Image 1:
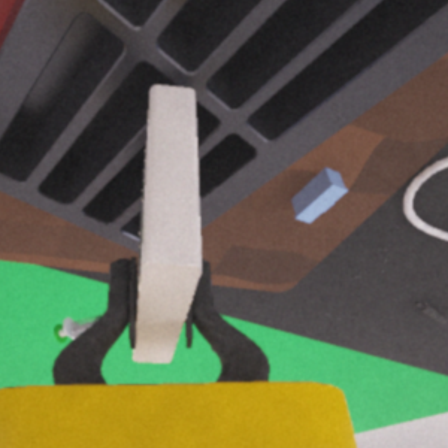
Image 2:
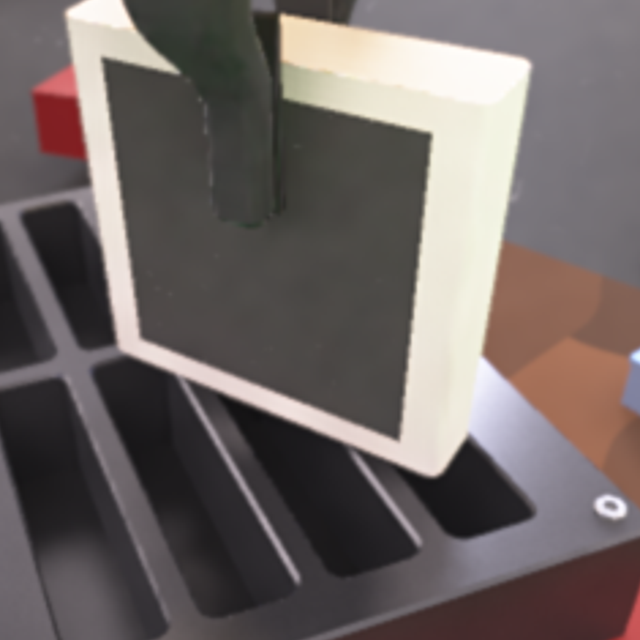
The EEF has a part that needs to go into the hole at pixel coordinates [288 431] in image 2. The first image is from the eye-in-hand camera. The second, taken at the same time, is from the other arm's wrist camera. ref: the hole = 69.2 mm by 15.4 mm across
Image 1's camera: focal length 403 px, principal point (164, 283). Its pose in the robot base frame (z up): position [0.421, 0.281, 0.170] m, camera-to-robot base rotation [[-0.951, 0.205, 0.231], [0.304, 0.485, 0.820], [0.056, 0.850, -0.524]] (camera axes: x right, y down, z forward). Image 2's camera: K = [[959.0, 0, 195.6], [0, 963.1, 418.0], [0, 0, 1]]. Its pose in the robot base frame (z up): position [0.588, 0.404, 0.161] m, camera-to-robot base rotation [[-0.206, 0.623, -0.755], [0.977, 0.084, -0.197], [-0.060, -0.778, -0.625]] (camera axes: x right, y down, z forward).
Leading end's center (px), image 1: (163, 168)
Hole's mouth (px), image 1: (144, 172)
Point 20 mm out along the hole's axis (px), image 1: (145, 211)
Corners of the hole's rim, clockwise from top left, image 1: (191, 98), (223, 123), (109, 226), (80, 212)
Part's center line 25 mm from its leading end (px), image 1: (161, 221)
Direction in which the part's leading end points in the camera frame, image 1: [0.01, -0.87, 0.50]
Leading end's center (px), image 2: (281, 386)
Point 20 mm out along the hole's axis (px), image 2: (288, 338)
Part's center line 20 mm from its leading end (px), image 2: (280, 297)
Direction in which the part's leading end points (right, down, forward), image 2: [0.07, 0.73, 0.68]
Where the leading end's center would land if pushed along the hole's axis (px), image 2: (281, 401)
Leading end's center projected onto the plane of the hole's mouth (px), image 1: (162, 162)
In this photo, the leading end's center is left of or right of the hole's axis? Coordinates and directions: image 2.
Left
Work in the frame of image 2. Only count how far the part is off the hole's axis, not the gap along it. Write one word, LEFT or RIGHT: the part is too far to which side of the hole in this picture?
LEFT
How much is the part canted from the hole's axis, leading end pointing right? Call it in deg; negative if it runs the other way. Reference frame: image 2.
0
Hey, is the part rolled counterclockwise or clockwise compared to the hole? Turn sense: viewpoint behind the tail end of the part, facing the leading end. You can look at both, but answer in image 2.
Counterclockwise
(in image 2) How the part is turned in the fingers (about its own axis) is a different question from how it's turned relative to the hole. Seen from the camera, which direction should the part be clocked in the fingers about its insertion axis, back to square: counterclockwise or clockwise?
counterclockwise
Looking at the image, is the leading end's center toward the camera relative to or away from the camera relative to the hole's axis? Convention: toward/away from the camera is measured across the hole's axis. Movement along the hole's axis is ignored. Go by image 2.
Away
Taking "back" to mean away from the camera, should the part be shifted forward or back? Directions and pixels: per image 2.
forward
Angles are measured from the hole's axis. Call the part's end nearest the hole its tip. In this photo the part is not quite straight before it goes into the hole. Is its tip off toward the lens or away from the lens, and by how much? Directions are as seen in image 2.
Away from the lens, 4°
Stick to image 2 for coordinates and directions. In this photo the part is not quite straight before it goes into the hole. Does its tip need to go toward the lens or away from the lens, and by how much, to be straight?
Toward the lens, 4°
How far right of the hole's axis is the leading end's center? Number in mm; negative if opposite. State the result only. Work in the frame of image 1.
7.4
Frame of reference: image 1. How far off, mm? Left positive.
-7.4 mm
